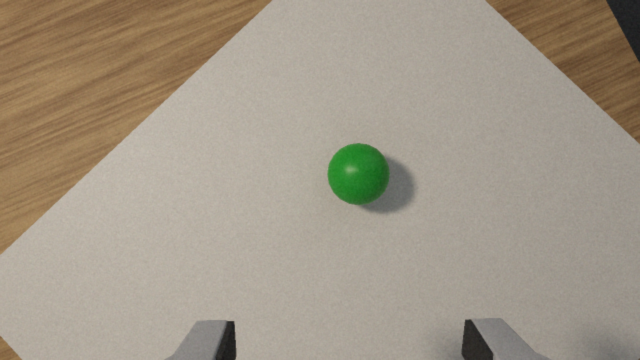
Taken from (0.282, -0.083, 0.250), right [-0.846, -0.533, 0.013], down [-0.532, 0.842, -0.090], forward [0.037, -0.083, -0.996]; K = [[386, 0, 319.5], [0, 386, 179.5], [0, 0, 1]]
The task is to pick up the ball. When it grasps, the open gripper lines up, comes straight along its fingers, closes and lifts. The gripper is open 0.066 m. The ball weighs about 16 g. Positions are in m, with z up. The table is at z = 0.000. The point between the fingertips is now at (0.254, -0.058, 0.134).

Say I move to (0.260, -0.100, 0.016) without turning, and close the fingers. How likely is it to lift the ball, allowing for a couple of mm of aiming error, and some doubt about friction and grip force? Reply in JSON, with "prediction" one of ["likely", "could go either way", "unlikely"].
{"prediction": "unlikely"}
